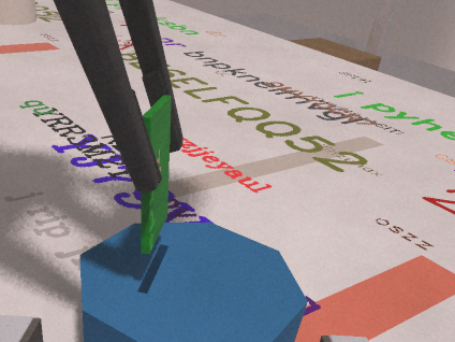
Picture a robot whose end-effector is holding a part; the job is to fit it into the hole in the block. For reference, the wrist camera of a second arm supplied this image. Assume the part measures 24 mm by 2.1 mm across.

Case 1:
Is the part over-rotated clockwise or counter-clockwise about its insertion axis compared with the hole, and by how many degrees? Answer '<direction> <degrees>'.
counter-clockwise 3
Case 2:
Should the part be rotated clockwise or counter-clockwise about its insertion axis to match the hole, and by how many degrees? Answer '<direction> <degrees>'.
clockwise 3
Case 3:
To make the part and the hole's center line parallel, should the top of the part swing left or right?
Right
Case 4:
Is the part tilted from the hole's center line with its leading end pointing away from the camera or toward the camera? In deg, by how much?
Toward, 6°
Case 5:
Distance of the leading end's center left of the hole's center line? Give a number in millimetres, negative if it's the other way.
+0.3
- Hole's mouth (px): [154, 267]
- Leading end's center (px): [155, 234]
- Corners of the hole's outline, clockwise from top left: [160, 244], [169, 246], [147, 293], [137, 291]
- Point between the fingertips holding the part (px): [164, 166]
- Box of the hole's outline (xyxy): [137, 244, 169, 293]
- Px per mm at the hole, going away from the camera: 2.0
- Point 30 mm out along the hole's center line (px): [161, 162]
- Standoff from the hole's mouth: 9.9 mm
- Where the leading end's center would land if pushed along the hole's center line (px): [153, 265]
